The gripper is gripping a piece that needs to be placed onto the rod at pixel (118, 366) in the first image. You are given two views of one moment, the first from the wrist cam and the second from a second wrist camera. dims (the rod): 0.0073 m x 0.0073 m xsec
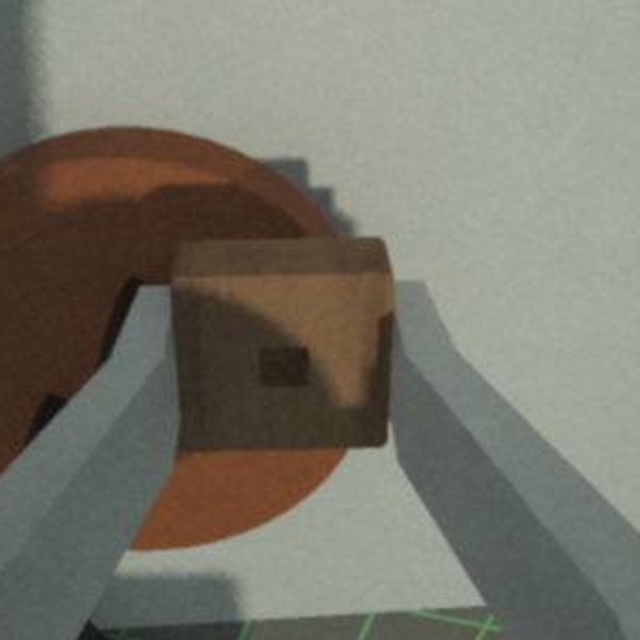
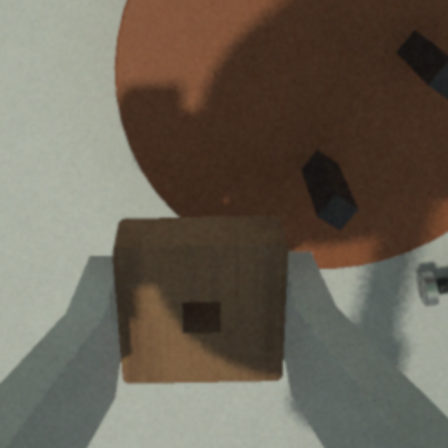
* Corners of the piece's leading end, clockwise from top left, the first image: (176, 240), (386, 235), (379, 402), (189, 406)
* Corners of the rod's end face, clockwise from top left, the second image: (335, 194), (359, 209), (340, 231), (316, 216)
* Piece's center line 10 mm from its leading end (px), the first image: (283, 357)
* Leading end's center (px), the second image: (200, 284)
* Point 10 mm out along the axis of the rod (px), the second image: (346, 234)
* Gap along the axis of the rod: 7.8 mm
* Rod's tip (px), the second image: (337, 213)
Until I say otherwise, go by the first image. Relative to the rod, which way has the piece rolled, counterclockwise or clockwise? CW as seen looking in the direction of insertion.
Counterclockwise
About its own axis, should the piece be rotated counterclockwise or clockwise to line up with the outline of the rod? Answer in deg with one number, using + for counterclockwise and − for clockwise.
-35
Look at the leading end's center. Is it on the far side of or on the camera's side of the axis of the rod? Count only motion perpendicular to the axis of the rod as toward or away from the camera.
Camera's side
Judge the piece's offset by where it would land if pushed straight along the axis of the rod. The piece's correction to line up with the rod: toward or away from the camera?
Away
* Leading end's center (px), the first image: (282, 325)
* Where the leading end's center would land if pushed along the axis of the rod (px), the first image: (282, 302)
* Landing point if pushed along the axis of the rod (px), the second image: (200, 266)
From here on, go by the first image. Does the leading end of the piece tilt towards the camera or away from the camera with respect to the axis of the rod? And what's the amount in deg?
0°
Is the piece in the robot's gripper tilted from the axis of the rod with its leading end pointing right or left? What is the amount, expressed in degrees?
0°
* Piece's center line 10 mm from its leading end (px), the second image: (201, 310)
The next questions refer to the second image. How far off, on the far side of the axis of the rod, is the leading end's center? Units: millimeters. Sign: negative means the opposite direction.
+8.2
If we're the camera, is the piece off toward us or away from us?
away from us
